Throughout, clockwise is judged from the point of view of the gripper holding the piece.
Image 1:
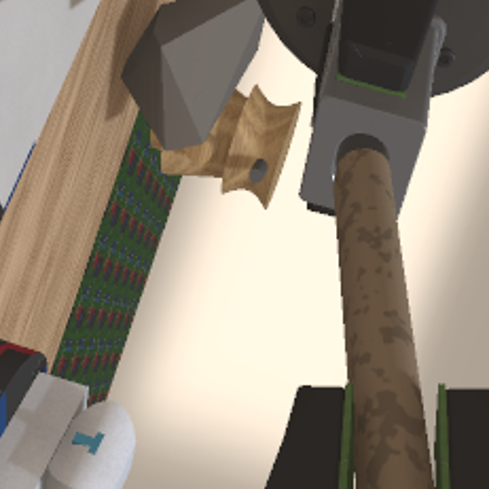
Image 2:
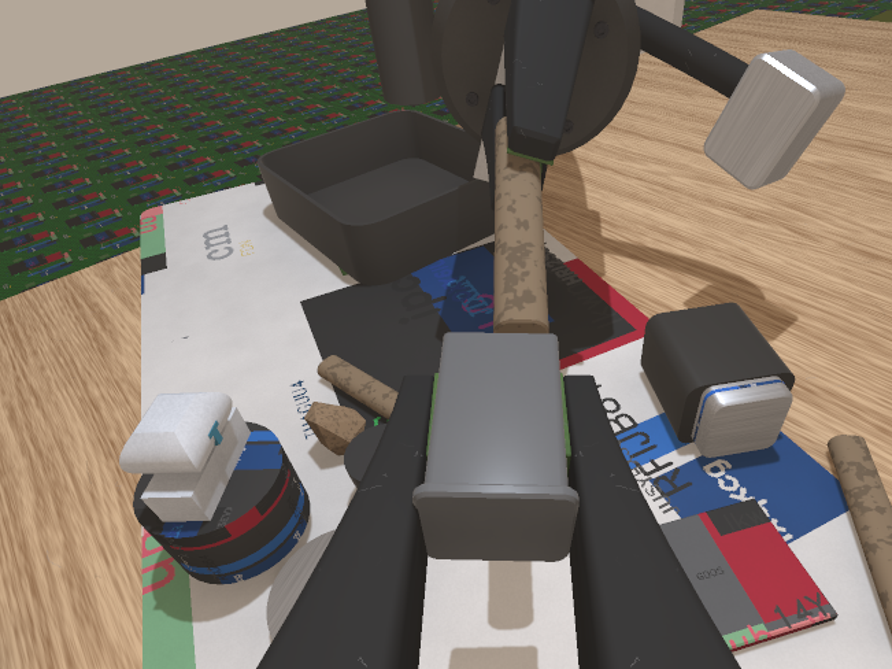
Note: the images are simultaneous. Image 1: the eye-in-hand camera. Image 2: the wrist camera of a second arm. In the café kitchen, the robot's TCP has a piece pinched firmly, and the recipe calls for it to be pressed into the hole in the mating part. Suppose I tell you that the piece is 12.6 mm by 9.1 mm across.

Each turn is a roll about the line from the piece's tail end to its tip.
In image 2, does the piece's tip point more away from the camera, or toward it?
toward
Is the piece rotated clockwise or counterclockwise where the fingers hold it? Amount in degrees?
clockwise, 12°
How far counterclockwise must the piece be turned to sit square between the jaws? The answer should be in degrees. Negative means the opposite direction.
12
